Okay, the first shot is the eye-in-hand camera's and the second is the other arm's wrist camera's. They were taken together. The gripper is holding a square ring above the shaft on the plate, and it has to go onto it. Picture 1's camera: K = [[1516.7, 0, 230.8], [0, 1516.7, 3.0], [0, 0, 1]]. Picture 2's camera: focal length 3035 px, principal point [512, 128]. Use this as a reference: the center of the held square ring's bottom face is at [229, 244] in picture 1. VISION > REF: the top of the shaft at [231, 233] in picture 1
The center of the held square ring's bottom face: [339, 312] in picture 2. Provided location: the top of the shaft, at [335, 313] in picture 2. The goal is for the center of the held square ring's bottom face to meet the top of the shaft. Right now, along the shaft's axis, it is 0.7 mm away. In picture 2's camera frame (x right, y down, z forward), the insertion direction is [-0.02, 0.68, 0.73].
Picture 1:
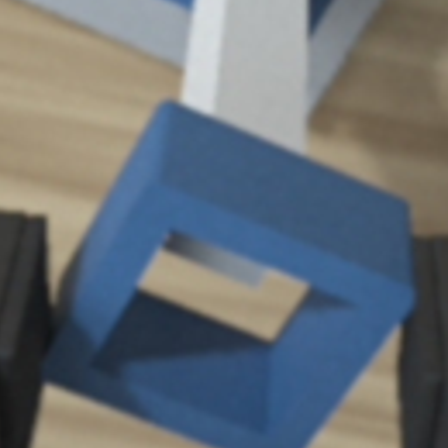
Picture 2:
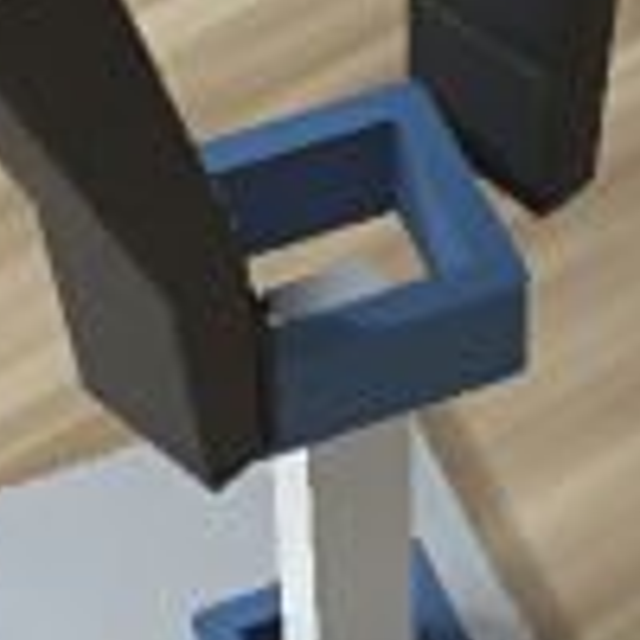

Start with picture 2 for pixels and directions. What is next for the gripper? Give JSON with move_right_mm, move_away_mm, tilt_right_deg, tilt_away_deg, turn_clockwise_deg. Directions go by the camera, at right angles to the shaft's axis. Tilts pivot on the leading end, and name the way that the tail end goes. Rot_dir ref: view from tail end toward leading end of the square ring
{"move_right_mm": -0.3, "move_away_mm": 0.5, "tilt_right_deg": 0, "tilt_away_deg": 0, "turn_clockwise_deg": 0}
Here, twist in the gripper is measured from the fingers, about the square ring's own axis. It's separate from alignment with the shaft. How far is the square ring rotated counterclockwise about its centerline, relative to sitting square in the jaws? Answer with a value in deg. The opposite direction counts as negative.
-24
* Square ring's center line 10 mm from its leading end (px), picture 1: [222, 328]
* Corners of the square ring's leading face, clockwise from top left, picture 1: [162, 92], [414, 200], [288, 378], [53, 285]
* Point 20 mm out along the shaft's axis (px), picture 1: [216, 414]
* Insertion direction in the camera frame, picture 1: [0.05, -0.51, 0.86]
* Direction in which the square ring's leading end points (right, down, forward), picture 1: [0.05, -0.51, 0.86]
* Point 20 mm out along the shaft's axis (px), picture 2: [328, 136]
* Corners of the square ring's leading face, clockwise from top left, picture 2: [153, 254], [418, 171], [532, 373], [254, 467]
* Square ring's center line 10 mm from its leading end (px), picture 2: [336, 226]
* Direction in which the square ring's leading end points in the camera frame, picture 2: [-0.01, 0.68, 0.73]
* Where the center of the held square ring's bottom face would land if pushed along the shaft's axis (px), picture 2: [340, 318]
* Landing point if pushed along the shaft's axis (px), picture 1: [229, 238]
